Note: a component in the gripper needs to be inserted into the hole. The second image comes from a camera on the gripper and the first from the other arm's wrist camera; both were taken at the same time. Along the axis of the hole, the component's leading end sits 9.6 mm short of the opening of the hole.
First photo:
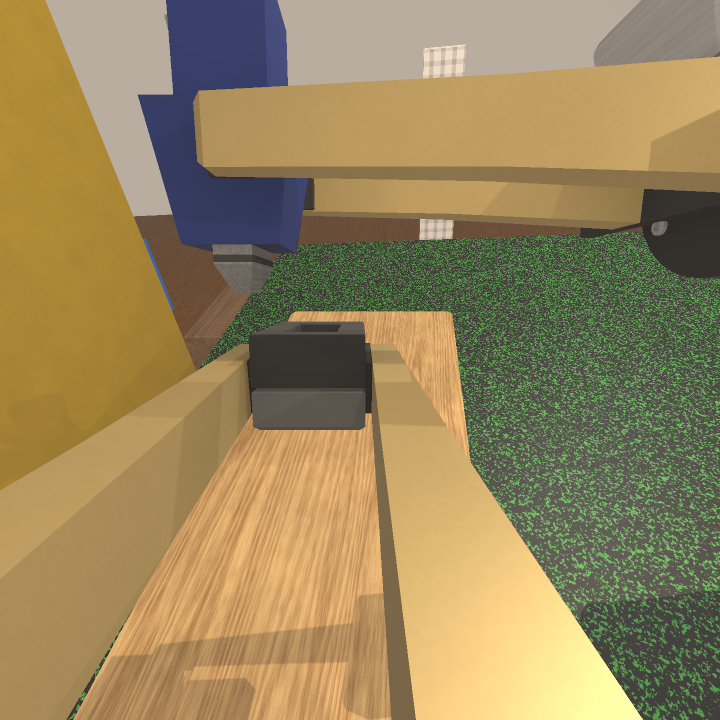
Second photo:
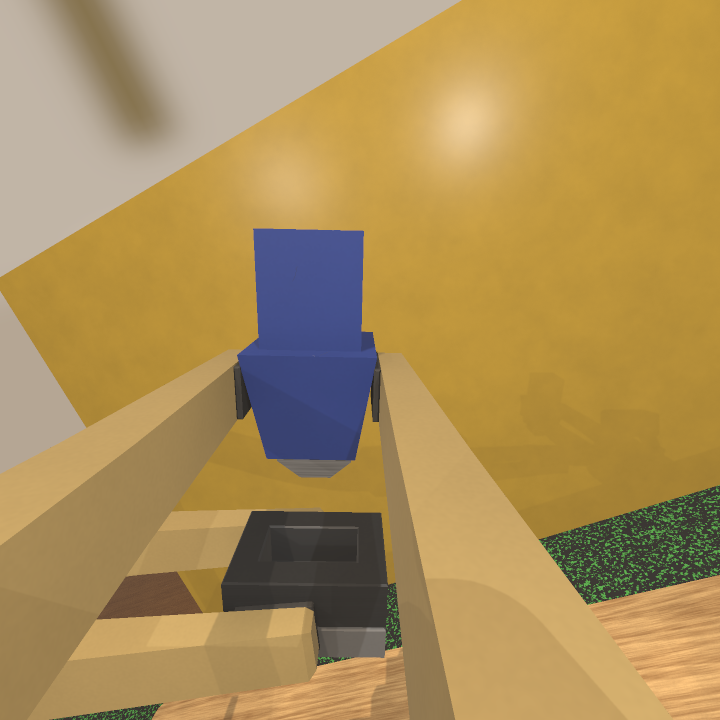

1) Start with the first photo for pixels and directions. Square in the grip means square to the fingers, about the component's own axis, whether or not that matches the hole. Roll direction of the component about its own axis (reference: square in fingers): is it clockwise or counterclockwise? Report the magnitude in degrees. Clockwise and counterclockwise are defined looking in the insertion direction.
0 degrees

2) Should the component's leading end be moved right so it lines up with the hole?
Yes

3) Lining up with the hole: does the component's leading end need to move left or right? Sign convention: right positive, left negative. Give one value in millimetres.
18.8
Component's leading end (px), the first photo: (247, 292)
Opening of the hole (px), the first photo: (316, 327)
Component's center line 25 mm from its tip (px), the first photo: (242, 198)
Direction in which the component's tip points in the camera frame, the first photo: [0.00, 0.98, 0.18]
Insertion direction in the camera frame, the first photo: [0.00, 0.98, 0.18]
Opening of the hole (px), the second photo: (311, 543)
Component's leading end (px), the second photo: (316, 473)
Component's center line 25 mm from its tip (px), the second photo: (315, 399)
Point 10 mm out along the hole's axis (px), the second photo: (310, 511)
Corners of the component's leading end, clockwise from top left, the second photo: (302, 470), (331, 470), (330, 477), (300, 477)
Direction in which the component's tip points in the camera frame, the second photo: [-0.02, 0.97, 0.26]
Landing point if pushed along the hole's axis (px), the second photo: (316, 500)
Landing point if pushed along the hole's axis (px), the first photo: (249, 327)
